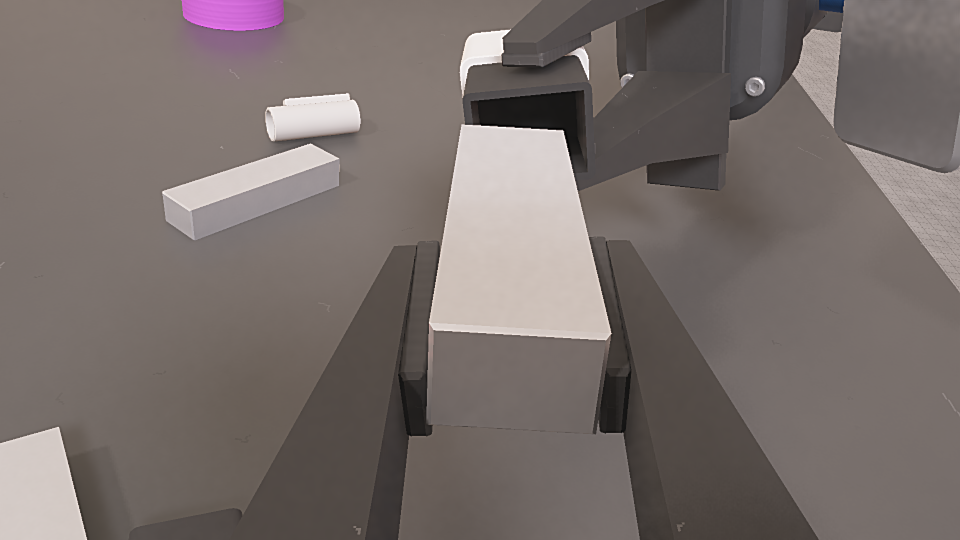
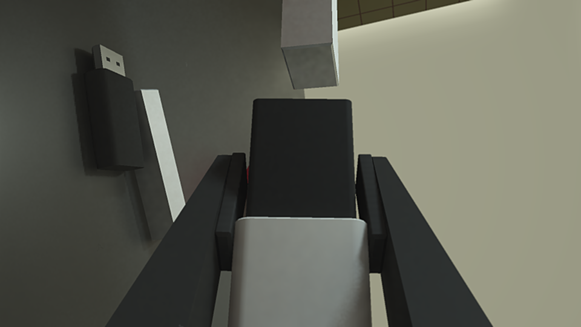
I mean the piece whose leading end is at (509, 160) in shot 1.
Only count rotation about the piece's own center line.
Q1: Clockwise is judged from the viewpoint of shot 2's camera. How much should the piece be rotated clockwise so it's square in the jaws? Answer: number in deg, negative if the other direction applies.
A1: +5

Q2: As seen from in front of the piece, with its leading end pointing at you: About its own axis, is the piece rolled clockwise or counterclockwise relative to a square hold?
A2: Counterclockwise
